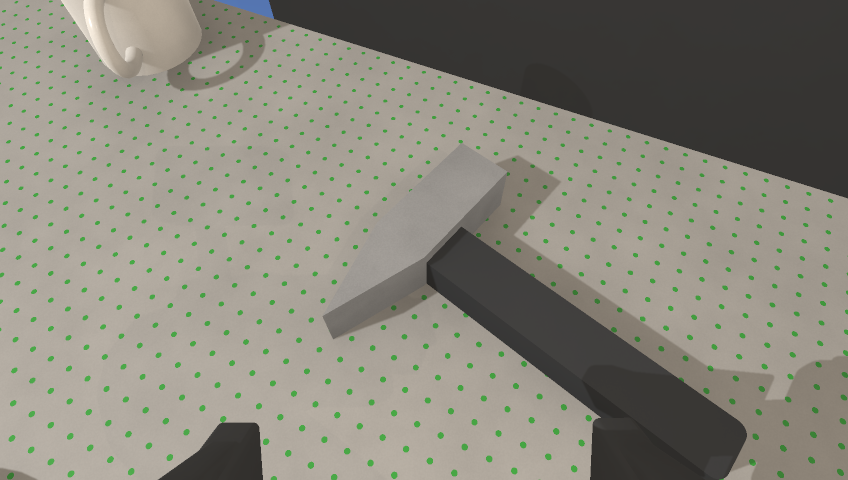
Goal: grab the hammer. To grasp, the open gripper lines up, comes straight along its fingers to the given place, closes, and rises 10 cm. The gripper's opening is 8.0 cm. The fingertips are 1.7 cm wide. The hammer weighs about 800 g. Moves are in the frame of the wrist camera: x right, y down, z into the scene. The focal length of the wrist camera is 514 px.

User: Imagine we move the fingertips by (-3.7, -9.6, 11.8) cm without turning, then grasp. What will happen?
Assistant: The fingers miss it, and close on air.

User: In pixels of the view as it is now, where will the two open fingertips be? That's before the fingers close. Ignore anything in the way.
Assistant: (261, 150) and (431, 148)
